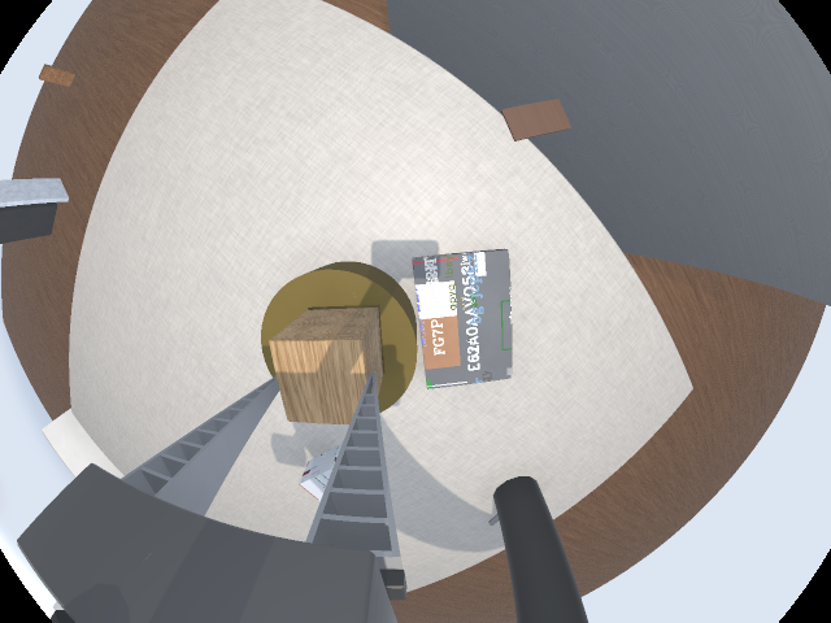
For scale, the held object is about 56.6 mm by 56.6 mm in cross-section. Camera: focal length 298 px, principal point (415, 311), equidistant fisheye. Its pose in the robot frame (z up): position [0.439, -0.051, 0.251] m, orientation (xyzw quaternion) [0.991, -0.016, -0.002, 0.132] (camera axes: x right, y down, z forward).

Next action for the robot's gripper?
It's lined up and straight, so push it straight in.
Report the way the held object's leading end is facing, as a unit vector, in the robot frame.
[0.00, 0.00, -1.00]
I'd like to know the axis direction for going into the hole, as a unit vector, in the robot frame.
[0.00, 0.00, -1.00]
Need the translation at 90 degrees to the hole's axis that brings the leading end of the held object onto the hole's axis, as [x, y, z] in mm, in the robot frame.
[0.0, 0.5, 0.0]
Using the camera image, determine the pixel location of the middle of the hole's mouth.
(346, 341)
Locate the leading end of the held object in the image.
(345, 342)
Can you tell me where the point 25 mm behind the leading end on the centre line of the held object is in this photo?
(338, 355)
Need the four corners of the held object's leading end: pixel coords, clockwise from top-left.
(308, 309), (378, 307), (383, 374), (317, 374)
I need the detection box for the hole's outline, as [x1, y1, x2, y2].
[307, 304, 384, 373]
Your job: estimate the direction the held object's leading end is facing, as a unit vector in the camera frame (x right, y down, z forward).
[0.00, -0.26, 0.96]
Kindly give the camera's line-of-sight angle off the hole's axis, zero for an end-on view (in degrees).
25
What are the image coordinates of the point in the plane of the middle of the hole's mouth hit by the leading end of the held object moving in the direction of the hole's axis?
(346, 341)
